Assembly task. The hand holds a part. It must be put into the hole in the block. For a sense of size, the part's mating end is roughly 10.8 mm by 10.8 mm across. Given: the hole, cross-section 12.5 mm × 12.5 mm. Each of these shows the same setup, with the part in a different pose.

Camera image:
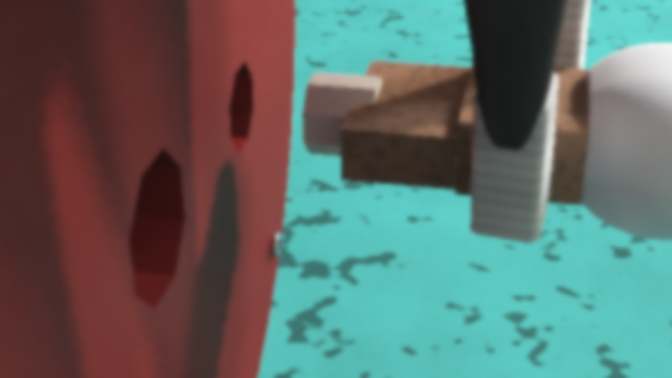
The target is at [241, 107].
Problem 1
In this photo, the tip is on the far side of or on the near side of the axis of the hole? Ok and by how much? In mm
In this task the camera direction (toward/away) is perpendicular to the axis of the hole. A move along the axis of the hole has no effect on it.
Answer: 0 mm

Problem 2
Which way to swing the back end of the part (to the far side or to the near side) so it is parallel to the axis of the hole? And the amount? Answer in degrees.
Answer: 0°

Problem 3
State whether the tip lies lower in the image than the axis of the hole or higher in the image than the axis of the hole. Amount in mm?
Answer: 0 mm
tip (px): [310, 113]

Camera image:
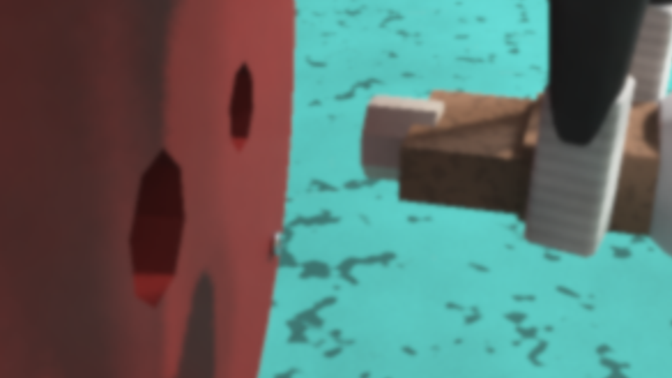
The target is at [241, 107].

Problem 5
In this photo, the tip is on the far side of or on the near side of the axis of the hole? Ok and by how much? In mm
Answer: near side, 2 mm

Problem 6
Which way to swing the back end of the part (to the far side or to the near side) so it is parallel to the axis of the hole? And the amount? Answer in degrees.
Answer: far side, 3°

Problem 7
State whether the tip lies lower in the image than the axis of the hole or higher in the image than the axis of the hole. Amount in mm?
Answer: lower, 3 mm
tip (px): [368, 136]

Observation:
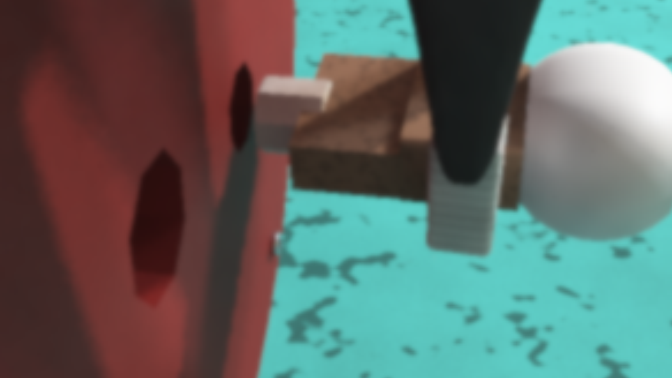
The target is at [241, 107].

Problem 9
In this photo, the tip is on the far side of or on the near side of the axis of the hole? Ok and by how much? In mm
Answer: far side, 4 mm

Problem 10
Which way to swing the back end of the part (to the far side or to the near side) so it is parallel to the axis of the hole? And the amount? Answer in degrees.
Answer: 0°

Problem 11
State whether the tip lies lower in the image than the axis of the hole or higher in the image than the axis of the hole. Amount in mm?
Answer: lower, 1 mm
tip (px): [263, 114]

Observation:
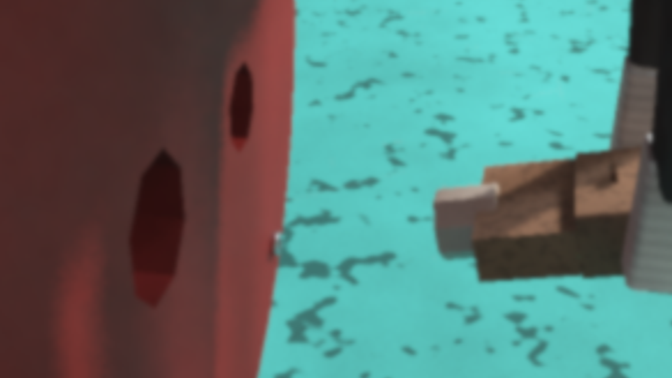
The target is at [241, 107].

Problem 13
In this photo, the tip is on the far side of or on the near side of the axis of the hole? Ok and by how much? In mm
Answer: far side, 22 mm

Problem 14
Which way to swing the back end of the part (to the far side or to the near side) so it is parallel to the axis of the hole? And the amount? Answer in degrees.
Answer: far side, 6°

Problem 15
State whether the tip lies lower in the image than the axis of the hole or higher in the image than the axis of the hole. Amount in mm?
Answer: lower, 15 mm
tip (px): [439, 224]
